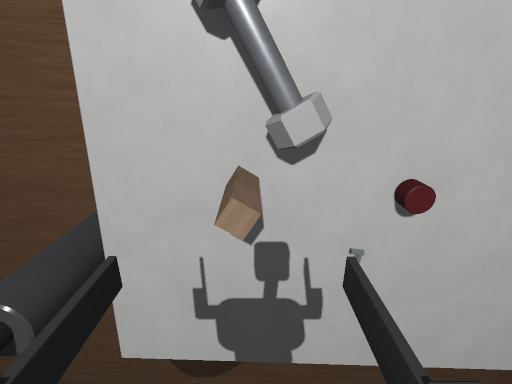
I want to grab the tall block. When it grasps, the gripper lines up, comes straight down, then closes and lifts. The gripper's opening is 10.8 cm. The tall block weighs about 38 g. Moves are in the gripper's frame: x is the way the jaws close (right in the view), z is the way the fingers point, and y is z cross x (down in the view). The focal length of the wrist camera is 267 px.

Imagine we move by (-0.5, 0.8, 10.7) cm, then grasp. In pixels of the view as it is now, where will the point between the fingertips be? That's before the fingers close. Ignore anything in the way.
(236, 201)

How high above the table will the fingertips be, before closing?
6.0 cm

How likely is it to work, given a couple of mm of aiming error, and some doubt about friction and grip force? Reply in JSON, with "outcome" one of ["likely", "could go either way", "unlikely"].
{"outcome": "likely"}

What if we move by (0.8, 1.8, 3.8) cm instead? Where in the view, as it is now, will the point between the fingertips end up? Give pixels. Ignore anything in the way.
(250, 258)

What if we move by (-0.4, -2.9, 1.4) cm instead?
(224, 204)

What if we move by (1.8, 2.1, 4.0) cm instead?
(264, 260)

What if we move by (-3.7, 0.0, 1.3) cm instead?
(165, 255)

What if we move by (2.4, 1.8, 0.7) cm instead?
(280, 290)

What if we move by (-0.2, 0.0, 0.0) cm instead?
(228, 270)

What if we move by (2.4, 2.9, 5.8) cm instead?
(273, 254)
